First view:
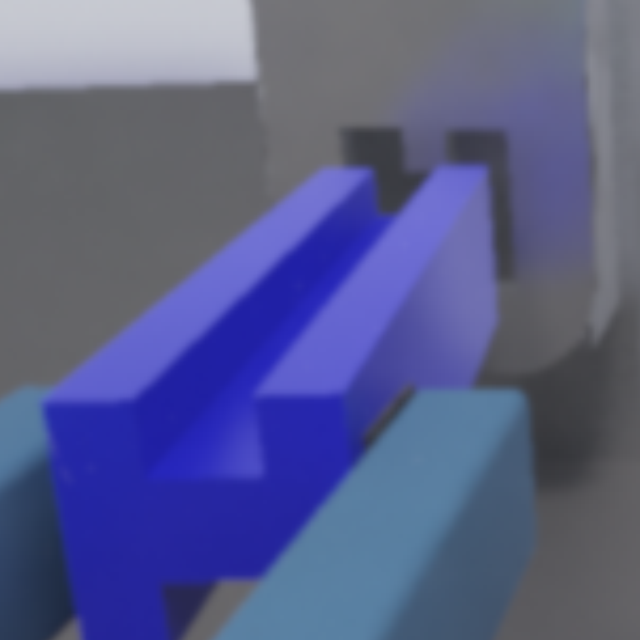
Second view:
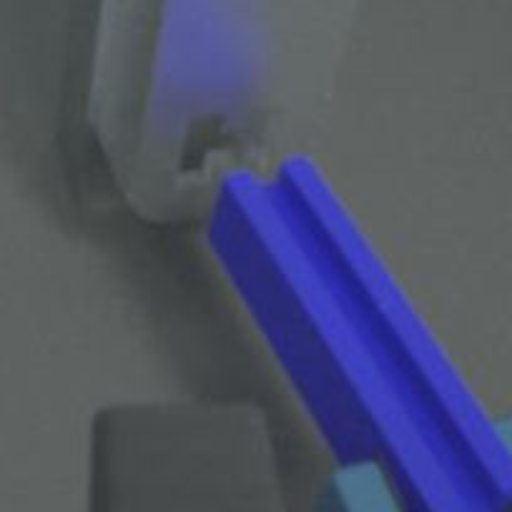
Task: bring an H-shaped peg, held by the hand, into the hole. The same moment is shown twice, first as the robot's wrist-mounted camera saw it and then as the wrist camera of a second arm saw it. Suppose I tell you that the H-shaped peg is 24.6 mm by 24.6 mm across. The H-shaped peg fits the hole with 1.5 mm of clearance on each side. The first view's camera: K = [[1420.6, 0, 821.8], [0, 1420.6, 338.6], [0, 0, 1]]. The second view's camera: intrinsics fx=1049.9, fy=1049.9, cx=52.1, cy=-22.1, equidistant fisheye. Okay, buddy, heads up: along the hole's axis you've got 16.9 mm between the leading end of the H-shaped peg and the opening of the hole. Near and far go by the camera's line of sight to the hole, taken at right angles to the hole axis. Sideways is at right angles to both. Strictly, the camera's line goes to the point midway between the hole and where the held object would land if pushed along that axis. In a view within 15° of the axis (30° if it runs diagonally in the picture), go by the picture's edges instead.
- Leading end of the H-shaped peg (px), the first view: (412, 246)
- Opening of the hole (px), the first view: (429, 210)
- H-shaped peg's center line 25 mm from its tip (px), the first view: (382, 288)
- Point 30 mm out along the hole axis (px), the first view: (374, 252)
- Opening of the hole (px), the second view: (229, 147)
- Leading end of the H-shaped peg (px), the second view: (255, 196)
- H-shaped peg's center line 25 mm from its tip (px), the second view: (300, 266)
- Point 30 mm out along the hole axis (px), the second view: (269, 229)
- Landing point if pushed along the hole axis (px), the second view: (233, 152)
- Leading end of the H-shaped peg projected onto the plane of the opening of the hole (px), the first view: (440, 223)
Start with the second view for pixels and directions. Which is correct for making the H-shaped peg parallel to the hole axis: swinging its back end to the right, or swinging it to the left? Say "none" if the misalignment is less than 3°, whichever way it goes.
Left
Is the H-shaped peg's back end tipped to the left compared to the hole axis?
No
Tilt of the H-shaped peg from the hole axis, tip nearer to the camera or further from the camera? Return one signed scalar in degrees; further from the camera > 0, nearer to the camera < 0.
-3.4
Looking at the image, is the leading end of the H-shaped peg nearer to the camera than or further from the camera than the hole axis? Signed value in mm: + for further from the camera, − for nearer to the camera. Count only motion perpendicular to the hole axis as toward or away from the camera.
2.7
